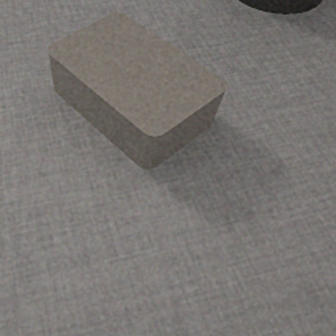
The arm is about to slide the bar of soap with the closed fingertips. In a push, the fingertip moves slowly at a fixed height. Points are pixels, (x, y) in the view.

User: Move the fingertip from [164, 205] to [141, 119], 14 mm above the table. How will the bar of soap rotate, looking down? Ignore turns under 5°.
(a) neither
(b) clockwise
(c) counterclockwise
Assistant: a
